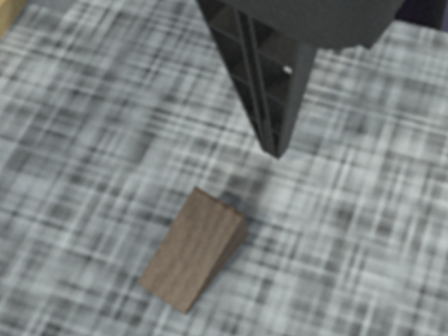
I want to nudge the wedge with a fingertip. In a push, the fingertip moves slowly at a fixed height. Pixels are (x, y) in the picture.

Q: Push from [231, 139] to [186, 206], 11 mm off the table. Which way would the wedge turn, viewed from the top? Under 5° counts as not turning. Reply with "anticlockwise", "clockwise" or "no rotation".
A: anticlockwise
